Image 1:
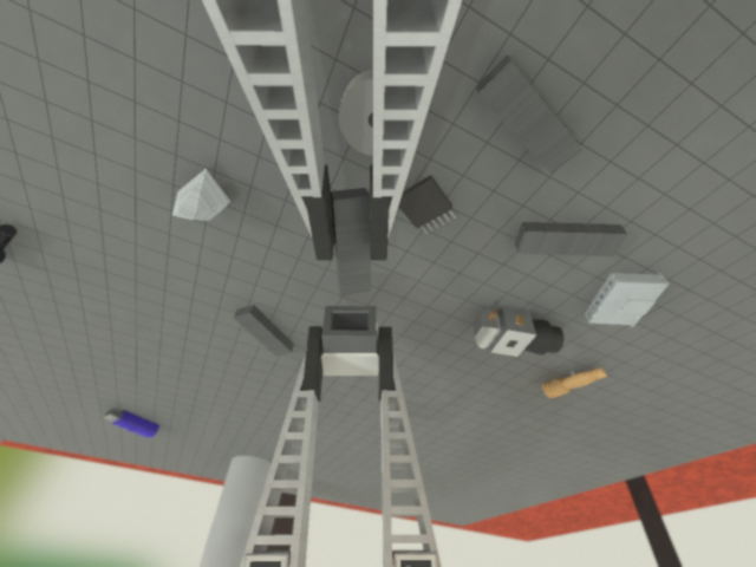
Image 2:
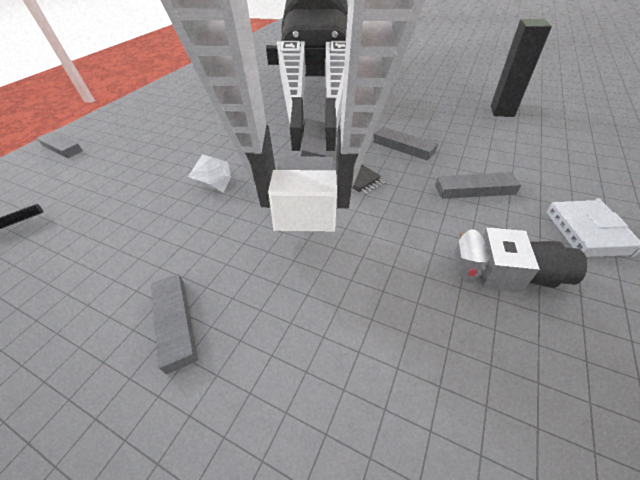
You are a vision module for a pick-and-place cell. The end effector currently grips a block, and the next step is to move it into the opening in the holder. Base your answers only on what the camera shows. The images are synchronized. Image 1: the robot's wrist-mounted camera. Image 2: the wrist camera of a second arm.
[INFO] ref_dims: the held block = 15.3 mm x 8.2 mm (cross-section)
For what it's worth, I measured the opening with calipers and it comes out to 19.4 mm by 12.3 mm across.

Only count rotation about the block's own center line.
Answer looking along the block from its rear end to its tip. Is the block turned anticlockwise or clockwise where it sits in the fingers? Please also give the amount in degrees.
anticlockwise, 13.8 degrees
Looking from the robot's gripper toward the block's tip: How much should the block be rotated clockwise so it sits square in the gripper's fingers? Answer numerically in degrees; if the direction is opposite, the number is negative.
13.8
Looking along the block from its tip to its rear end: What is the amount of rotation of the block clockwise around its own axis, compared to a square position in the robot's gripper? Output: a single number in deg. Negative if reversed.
13.8
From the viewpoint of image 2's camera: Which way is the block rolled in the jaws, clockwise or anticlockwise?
clockwise
